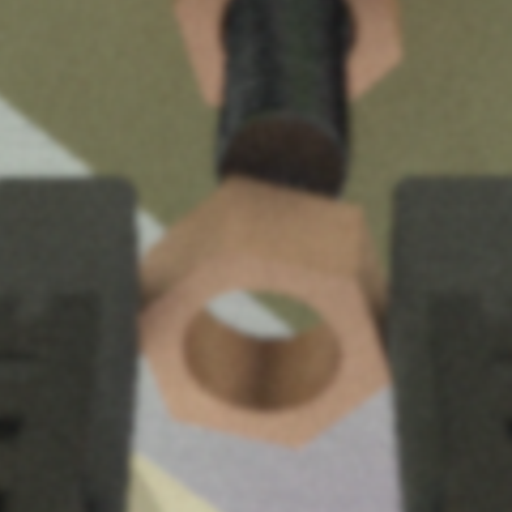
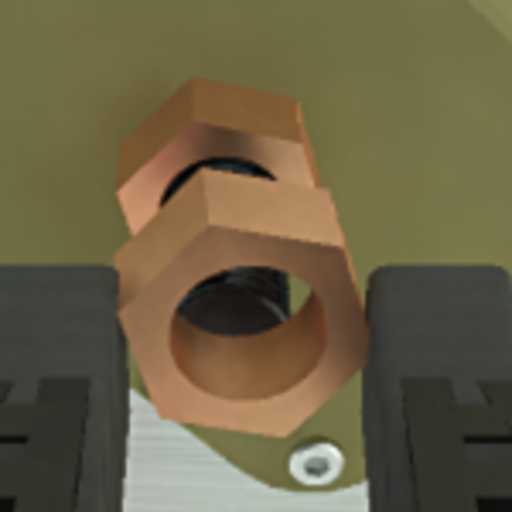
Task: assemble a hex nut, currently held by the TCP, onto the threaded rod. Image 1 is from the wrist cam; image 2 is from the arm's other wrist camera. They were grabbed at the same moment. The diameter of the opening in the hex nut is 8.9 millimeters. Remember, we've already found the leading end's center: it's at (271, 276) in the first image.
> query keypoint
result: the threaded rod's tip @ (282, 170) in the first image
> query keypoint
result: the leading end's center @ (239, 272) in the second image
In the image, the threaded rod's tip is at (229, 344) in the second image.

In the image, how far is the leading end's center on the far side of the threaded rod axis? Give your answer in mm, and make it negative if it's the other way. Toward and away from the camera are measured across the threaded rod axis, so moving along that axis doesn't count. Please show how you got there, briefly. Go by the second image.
The second image: leading end at (239, 272), threaded rod at (229, 344)
The first image: leading end at (271, 276), threaded rod at (282, 170)
Let g be the gap along the axis, d the offset away from the second image's camera, and s the offset to the right in the second image
s ≈ 0.8 mm
In the second image it looks -4.2 mm out along the axis: 0.56 g + 0.83 d = -4.2
In the first image it looks 6.1 mm out along the axis: 0.56 g - 0.83 d + 0.05 s = 6.1
Solving: g = 1.7 mm, d = -6.2 mm
=> -6.2

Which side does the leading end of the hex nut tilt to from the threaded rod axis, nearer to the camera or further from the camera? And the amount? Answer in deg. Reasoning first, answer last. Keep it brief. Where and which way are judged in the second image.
If it were straight, the hex nut would be seen about 32° from end-on
It's seen about 31° from end-on
Its rear end leans 32 - 31 = 1° nearer to the camera, so its leading end points further from the camera
=> further, 1 degree

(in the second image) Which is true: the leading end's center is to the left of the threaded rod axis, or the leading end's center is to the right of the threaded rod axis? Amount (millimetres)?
right, 0.8 mm
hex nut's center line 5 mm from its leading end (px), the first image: (264, 332)
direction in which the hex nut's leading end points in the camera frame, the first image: [0.08, -0.61, 0.79]
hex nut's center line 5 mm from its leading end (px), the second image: (246, 317)
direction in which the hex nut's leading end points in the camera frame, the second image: [-0.08, -0.53, 0.84]
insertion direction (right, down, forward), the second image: [-0.03, -0.56, 0.83]
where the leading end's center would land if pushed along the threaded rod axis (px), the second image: (238, 257)
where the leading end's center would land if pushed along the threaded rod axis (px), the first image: (271, 259)

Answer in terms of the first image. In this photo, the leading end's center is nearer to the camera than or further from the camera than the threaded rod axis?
further

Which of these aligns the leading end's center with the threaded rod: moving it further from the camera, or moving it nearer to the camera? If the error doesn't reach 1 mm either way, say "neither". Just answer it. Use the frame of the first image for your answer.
nearer
